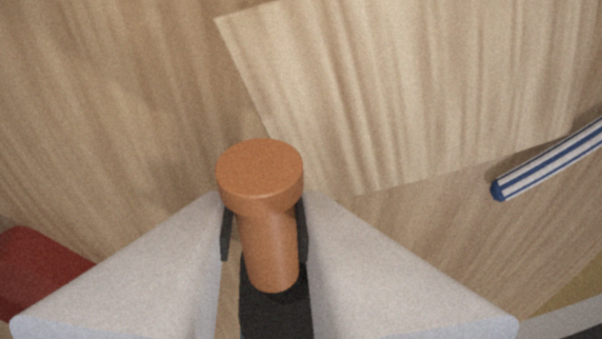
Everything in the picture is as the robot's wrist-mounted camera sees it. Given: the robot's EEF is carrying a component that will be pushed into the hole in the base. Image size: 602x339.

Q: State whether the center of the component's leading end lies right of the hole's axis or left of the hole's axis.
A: Left

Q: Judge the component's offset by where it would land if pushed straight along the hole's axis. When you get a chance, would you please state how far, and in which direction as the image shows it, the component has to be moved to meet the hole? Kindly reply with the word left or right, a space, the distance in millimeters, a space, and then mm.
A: right 4.9 mm

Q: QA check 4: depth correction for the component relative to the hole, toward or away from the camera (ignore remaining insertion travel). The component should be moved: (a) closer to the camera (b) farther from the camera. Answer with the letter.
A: b

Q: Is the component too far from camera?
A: No

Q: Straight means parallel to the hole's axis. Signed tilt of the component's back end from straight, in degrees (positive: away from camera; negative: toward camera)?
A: +8°

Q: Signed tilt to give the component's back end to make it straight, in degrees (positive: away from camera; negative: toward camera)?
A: -8°

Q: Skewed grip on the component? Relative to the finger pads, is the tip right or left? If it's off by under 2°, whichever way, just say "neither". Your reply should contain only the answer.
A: Right
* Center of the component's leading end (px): (273,271)
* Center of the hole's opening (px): (286,280)
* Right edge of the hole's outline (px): (312,280)
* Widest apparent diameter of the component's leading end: 51 px
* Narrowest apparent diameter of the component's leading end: 41 px
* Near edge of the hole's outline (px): (286,304)
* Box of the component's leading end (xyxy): [248, 251, 298, 292]
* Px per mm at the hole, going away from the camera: 2.3
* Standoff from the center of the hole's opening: 12.8 mm
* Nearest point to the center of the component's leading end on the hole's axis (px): (286,267)
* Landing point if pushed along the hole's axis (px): (273,284)
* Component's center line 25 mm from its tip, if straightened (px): (272,238)
